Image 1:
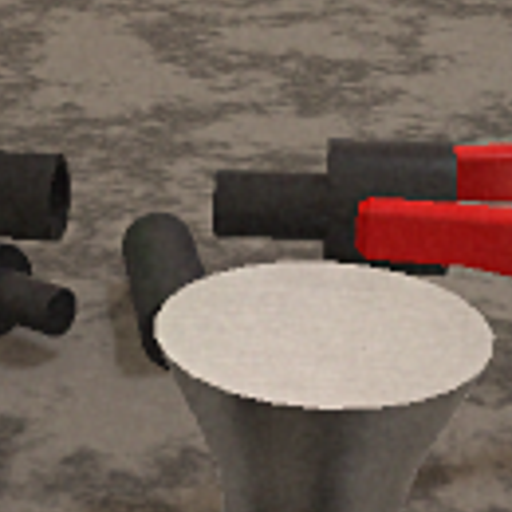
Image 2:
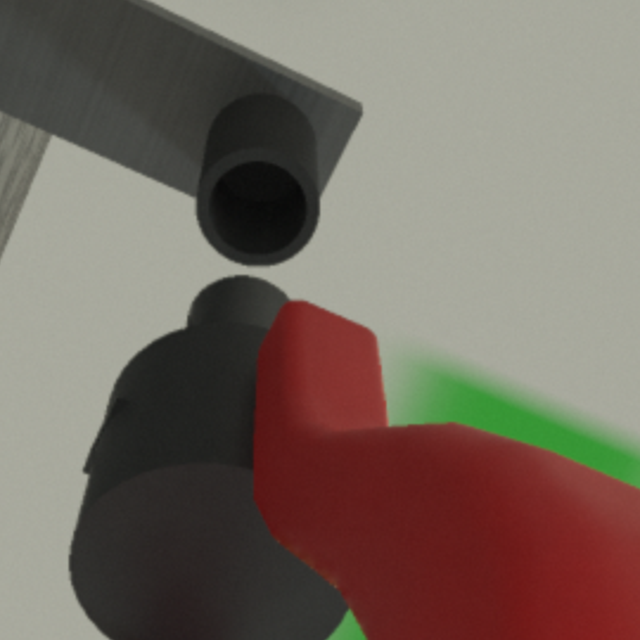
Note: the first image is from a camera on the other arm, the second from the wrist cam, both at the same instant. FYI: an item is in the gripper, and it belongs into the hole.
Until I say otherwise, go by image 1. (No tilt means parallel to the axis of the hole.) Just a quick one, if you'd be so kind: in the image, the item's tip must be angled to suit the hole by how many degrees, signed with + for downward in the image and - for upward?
-2.5°

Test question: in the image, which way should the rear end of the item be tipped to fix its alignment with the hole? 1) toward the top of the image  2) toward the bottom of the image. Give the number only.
2

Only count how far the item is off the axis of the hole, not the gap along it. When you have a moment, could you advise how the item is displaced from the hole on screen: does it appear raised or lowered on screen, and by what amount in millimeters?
Raised, 1 mm

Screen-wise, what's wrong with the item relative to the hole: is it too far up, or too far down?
It's too far up on the screen.

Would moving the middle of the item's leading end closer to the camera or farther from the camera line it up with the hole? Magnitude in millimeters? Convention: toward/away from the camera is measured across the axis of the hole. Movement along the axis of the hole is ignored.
3 mm closer

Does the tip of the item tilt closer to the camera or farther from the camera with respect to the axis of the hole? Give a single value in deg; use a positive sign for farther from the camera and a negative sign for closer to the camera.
-5.2
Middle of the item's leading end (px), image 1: x=215, y=203
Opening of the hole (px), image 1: x=59, y=198
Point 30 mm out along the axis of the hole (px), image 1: x=220, y=210
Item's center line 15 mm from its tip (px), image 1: x=297, y=205
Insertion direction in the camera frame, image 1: [-0.99, -0.09, 0.14]
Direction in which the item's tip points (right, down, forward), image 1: [-1.00, -0.03, 0.06]
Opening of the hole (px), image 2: x=257, y=209
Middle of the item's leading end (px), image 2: x=243, y=322
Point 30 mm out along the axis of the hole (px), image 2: x=251, y=306
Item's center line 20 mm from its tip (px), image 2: x=230, y=426
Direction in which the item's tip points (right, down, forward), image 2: [0.03, -0.60, 0.80]
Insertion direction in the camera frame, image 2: [0.00, -0.52, 0.85]
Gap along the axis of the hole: 29 mm
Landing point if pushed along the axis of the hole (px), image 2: x=250, y=228
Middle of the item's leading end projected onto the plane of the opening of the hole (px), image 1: x=63, y=192

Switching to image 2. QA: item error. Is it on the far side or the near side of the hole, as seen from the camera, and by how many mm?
Far side, 3 mm

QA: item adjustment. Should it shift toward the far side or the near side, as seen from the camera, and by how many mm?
Near side, 3 mm
